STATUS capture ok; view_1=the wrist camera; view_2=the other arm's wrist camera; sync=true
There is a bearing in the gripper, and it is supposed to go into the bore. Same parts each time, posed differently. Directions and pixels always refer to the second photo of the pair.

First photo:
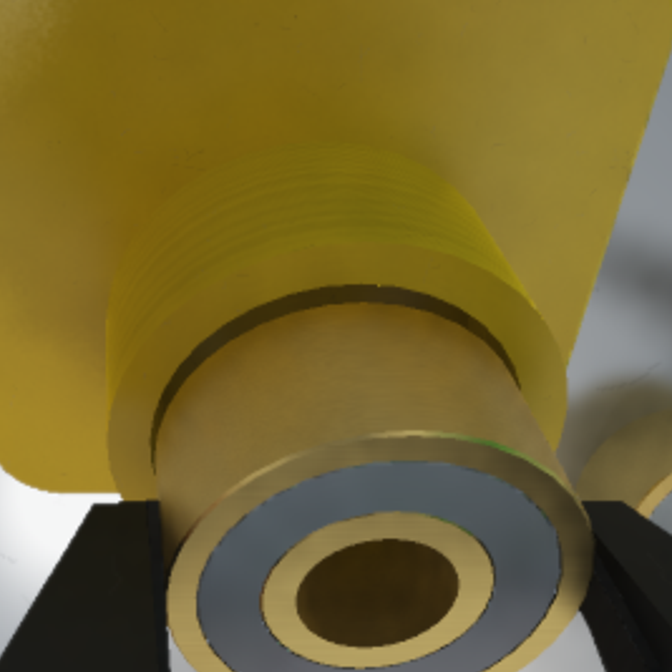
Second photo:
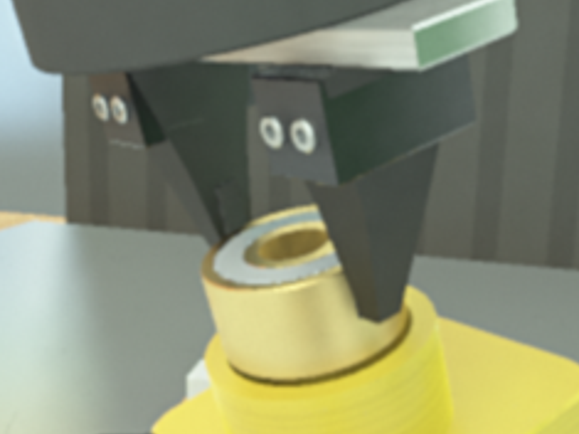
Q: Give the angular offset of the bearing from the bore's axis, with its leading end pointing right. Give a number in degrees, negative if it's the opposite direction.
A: 0

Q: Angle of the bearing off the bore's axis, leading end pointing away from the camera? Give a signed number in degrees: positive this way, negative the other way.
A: 0

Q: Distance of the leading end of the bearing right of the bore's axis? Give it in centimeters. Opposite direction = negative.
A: -0.04

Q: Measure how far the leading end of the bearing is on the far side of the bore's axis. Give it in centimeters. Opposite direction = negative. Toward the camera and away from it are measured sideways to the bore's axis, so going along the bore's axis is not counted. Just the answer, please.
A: -0.02

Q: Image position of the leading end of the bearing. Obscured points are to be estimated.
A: [314, 326]

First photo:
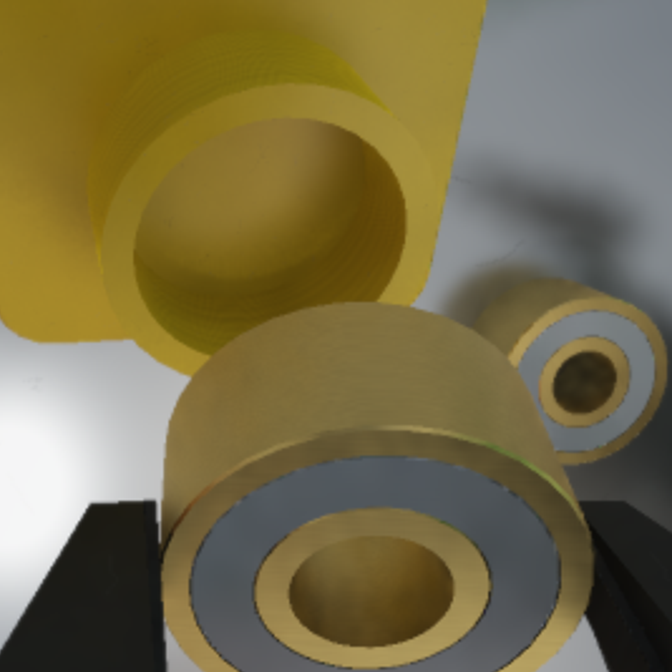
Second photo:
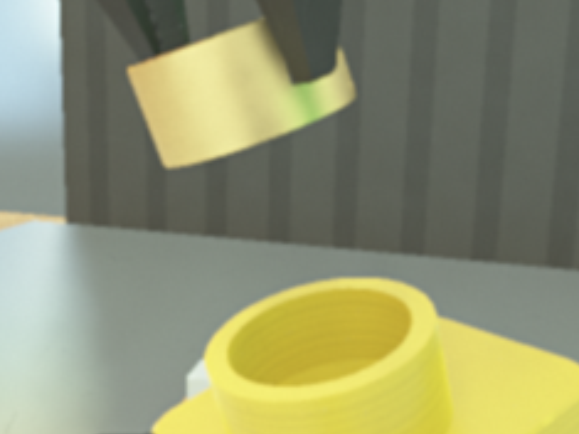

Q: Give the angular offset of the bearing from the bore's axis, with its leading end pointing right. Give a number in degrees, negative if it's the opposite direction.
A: 6

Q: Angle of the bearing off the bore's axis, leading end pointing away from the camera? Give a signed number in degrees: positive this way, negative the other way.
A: -9

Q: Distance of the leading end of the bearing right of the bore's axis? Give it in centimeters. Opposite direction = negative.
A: -0.14

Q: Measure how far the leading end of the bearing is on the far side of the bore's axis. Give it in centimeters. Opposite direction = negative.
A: 0.21

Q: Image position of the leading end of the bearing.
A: [259, 129]

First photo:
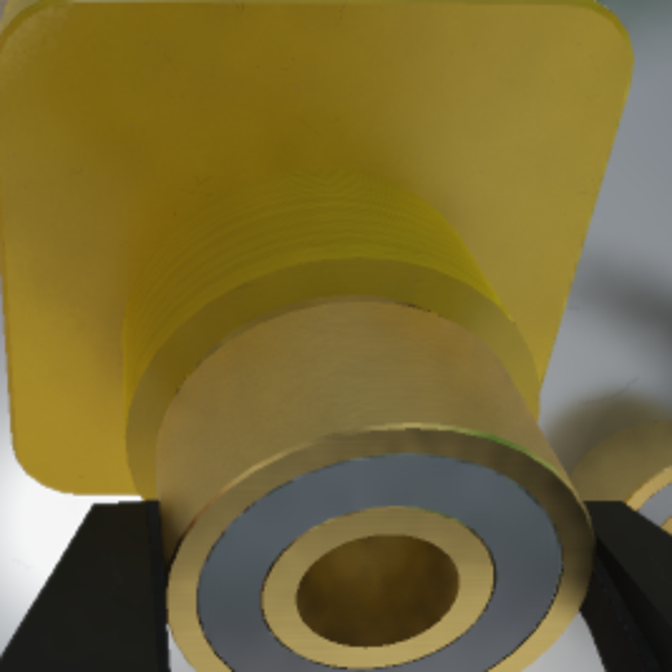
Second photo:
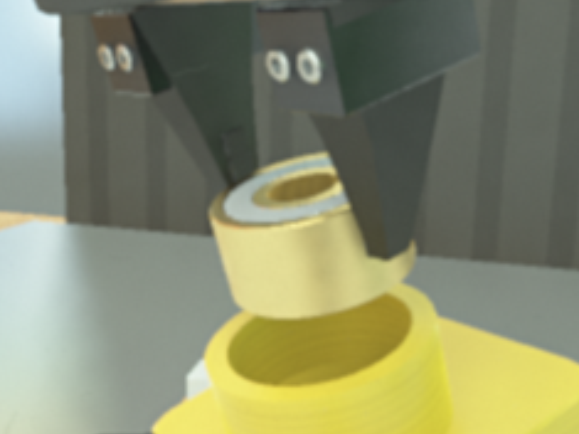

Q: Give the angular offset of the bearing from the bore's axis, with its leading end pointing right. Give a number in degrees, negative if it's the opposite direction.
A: 0

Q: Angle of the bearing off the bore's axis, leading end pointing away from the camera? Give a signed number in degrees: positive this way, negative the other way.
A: 0

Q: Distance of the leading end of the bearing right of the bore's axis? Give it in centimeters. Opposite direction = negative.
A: 0.42

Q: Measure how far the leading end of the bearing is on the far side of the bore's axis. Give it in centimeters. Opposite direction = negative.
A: 0.55

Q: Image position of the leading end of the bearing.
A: [322, 271]
